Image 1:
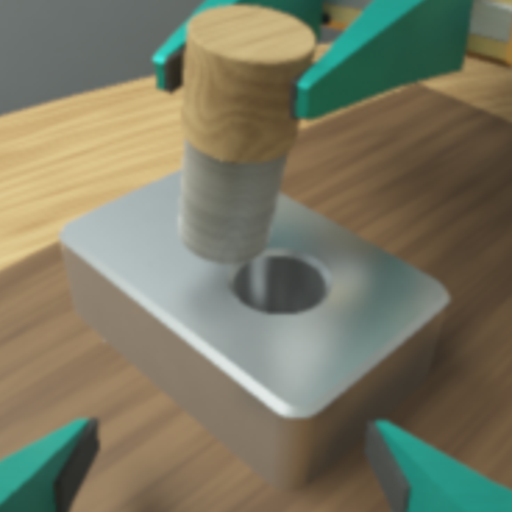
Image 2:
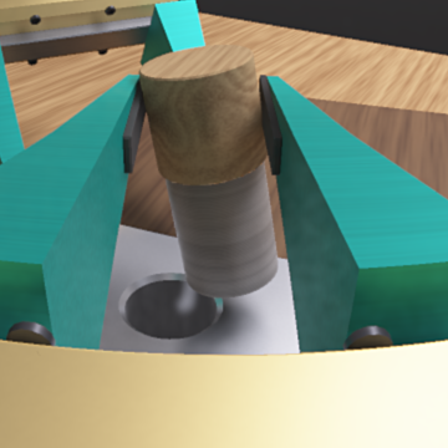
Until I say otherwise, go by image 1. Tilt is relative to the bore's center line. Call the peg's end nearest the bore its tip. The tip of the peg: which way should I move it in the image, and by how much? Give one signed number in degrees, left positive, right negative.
-7°
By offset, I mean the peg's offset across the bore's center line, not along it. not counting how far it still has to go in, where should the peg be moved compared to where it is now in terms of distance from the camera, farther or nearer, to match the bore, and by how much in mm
nearer, 6.3 mm
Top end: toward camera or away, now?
toward
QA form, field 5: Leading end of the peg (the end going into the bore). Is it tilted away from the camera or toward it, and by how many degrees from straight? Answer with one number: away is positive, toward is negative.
8°
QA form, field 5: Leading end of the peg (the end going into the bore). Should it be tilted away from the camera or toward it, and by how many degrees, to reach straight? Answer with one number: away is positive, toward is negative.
-8°
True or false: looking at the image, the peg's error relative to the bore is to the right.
False
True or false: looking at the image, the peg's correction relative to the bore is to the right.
True
